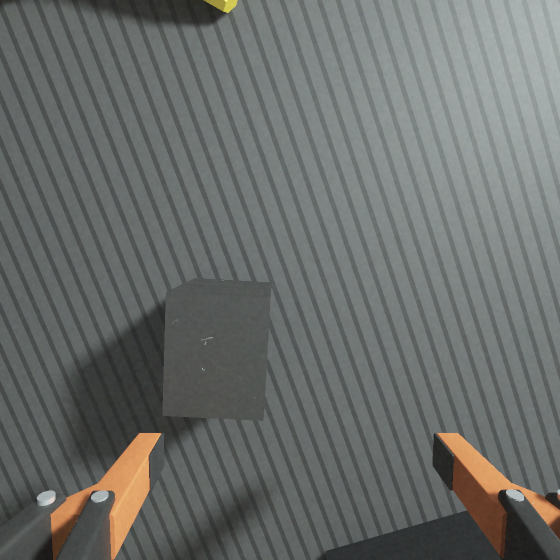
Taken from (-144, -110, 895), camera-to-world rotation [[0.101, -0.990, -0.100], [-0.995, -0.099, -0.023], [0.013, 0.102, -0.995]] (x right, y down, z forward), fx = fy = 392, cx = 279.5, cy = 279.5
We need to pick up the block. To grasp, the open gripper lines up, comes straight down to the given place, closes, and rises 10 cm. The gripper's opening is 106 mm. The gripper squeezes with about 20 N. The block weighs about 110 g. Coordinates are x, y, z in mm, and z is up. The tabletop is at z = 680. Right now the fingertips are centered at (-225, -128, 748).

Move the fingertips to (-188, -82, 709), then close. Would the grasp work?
Yes
